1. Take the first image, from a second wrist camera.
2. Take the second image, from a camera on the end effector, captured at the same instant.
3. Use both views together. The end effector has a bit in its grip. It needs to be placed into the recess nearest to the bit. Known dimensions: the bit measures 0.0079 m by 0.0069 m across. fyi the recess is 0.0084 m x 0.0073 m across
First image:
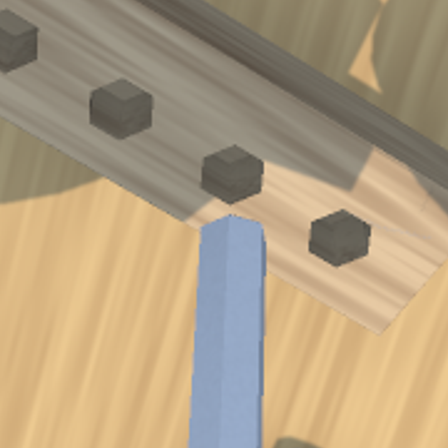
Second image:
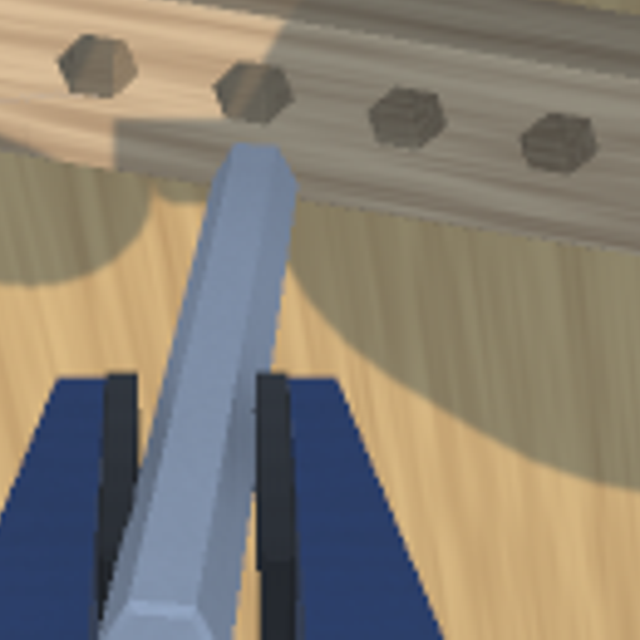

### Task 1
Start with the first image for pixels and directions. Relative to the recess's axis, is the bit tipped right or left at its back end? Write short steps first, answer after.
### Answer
Leading end at [233, 232]
20 mm back along its center line: [227, 395]
If it were straight, that would be at [234, 346]
The difference has a component of 8.0 px left
At about 9.86 px/mm, that's 8.0 / 9.86 = 0.8 mm
Its back end leans asin(0.8 / 20) = 2° that way, so its leading end points right
Answer: Left
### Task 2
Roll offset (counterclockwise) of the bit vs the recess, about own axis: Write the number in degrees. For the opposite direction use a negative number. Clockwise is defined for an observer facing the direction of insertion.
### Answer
12
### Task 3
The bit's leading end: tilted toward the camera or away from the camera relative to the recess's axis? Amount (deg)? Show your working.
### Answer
Leading end at [233, 232]
20 mm back along its center line: [227, 395]
If it were straight, that would be at [234, 346]
The difference has a component of 57.7 px away from the camera
At about 8.03 px/mm, that's 57.7 / 8.03 = 7.2 mm
Its back end leans asin(7.2 / 20) = 21° that way, so its leading end points toward the camera
Answer: 21 degrees toward
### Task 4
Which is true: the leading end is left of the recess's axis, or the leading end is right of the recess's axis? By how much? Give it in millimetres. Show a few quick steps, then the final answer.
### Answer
Leading end at [233, 232], recess at [232, 175]
Gap along the axis ≈ 12.0 mm
Pushed straight in, it lands at [233, 174]
Its miss has a component of 1.0 px right
Scale that way ≈ 8.42 px/mm
Offset = 1.0 / 8.42 = 0.1 mm
Answer: 0.1 mm right
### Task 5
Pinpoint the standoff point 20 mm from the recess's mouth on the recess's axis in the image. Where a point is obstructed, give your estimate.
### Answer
[233, 275]
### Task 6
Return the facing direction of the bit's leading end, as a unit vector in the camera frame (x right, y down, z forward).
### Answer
[0.04, -0.68, 0.73]
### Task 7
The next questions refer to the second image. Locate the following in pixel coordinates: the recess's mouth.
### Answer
[253, 92]
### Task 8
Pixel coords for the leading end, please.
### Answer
[255, 178]
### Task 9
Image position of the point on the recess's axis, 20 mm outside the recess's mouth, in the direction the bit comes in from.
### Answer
[259, 240]
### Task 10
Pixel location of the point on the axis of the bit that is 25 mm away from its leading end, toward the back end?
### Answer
[232, 296]
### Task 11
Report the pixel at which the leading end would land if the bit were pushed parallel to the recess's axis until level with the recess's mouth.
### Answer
[252, 93]
